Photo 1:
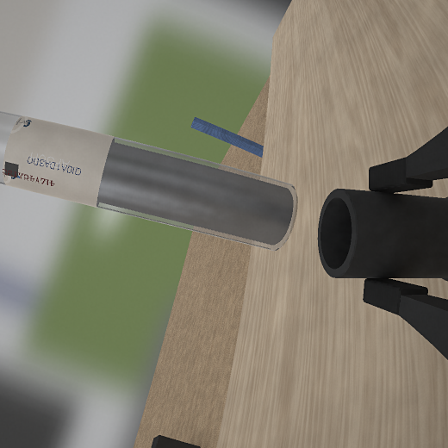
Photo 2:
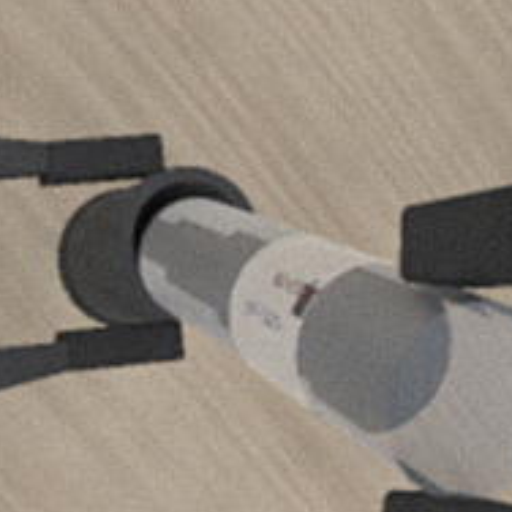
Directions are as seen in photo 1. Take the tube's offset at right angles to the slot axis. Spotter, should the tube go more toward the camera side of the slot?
No
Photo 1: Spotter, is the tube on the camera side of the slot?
Yes
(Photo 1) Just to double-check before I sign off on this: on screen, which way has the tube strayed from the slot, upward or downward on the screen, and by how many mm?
Upward, 4 mm
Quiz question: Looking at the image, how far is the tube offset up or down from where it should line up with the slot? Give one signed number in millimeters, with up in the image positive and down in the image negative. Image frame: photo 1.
+4 mm
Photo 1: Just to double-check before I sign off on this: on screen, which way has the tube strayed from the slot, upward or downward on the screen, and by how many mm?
Upward, 4 mm
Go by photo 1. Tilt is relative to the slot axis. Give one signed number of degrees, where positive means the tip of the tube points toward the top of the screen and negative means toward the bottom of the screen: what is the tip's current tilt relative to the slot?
-11
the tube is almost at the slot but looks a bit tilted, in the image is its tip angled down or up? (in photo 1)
its tip is angled down.
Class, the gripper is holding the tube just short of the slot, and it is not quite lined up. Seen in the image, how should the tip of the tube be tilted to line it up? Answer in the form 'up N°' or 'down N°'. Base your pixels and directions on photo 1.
up 11°
